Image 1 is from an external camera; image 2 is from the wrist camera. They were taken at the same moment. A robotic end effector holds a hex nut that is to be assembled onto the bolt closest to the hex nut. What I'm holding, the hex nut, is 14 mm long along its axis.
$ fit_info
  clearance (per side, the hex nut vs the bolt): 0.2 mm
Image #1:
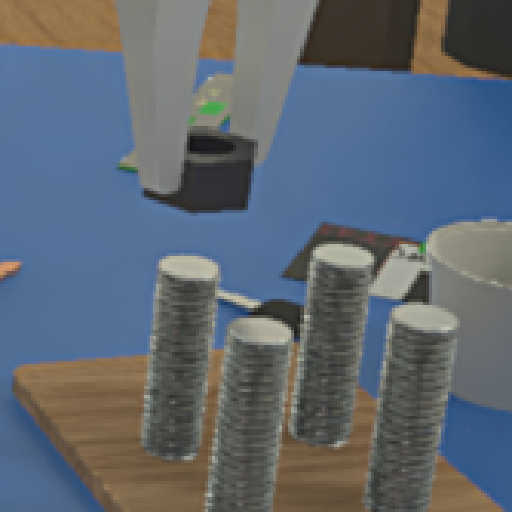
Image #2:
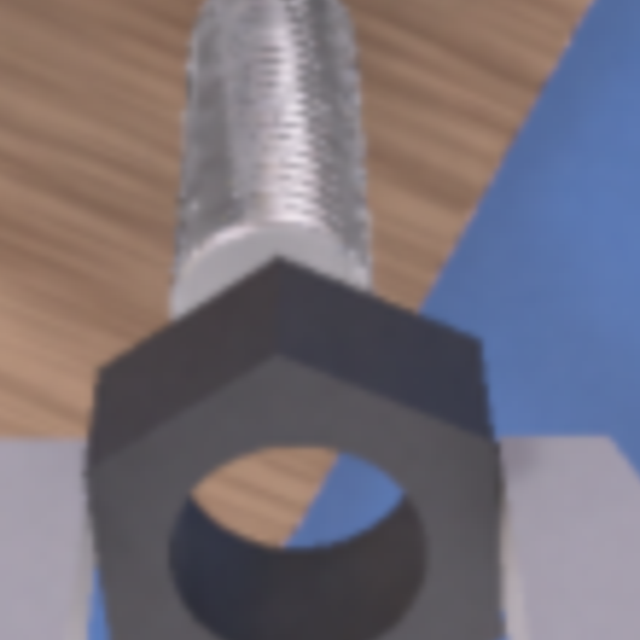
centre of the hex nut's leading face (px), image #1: (197, 194)
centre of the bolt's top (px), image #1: (189, 266)
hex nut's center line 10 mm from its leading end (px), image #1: (201, 157)
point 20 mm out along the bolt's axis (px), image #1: (197, 195)
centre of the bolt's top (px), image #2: (272, 316)
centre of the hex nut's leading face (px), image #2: (297, 445)
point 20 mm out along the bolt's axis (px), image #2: (271, 454)
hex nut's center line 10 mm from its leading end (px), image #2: (298, 526)
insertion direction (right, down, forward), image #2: [0.00, -0.52, 0.85]
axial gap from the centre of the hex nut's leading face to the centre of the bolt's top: 21.1 mm
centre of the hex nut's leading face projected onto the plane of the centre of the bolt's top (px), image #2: (296, 299)
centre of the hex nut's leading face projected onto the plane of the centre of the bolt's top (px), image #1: (189, 269)
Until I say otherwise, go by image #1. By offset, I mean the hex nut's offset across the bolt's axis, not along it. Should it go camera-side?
No.
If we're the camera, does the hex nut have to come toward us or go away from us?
away from us
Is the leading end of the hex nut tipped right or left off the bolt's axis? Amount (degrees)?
0 deg
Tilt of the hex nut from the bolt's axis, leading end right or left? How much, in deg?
0 deg
